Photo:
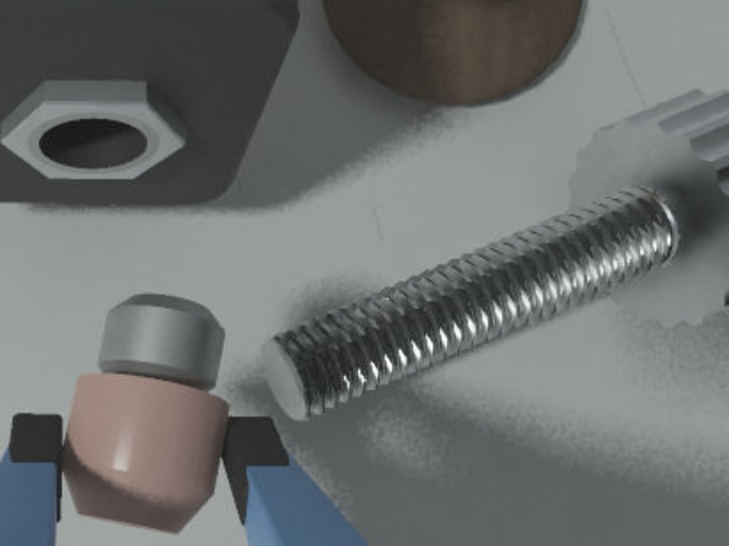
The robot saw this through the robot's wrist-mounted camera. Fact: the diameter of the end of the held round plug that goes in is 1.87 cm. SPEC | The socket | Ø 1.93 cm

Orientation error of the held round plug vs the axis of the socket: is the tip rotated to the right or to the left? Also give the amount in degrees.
right, 11 degrees
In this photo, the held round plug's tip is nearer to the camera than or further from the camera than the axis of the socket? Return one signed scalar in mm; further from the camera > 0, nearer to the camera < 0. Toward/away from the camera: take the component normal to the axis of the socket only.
-11.7
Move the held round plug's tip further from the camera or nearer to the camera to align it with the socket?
further
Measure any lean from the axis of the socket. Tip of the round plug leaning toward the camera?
Yes
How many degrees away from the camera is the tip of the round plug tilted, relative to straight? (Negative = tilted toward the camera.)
-2°
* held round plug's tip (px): (169, 306)
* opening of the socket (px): (93, 144)
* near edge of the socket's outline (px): (90, 118)
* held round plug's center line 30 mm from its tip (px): (133, 494)
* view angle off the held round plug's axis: 75 degrees
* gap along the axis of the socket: 33.5 mm
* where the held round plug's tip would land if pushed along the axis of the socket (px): (168, 109)
